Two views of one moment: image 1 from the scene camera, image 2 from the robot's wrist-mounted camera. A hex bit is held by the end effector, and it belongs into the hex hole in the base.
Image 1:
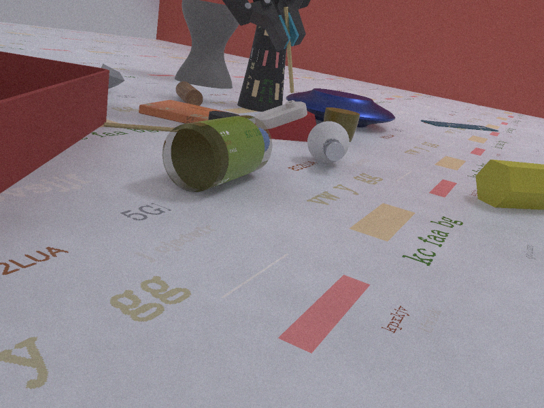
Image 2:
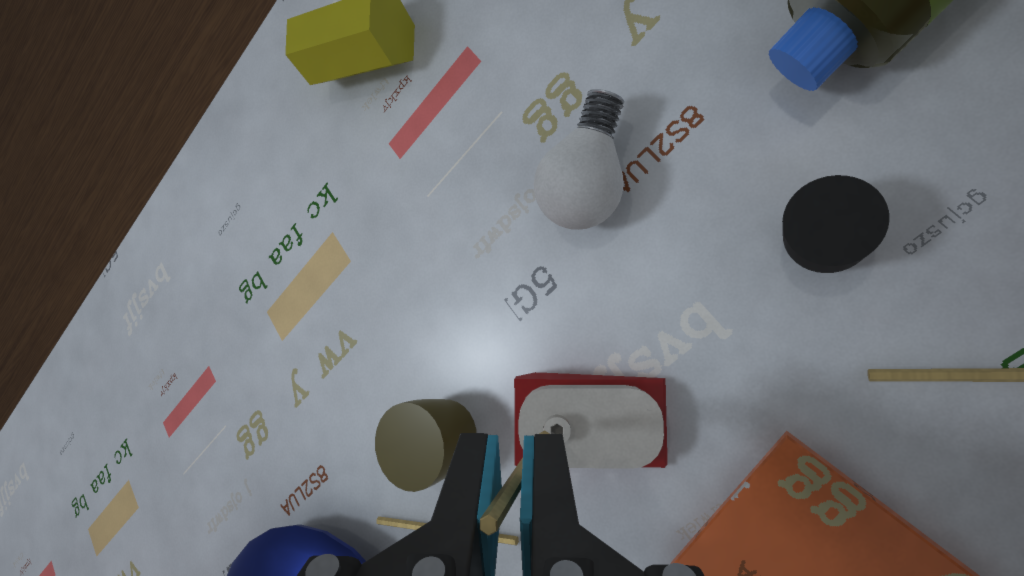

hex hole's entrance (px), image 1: (290, 102)
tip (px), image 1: (292, 92)
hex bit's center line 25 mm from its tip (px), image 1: (289, 59)
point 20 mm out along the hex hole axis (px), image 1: (284, 76)
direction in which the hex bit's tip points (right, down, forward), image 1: [0.09, 0.90, 0.42]
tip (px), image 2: (544, 436)
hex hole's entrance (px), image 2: (557, 430)
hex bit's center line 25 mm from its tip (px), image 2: (529, 460)
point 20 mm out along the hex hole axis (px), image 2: (558, 448)
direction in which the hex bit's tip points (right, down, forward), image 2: [0.20, 0.06, 0.98]
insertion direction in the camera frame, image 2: [0.07, 0.06, 1.00]
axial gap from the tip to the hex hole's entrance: 6.5 mm
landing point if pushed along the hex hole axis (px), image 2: (545, 430)
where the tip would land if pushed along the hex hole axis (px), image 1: (293, 100)

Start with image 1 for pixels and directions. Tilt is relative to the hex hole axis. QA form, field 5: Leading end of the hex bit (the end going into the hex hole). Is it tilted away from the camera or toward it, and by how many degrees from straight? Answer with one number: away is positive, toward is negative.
-3°

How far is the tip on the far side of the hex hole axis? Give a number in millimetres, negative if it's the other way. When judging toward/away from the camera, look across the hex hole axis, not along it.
1.3

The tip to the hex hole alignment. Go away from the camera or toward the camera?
toward

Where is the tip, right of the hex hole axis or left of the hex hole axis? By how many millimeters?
3.1 mm right

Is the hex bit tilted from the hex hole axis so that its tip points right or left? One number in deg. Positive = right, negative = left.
-7

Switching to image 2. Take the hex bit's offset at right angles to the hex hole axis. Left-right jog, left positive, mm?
-3.4 mm
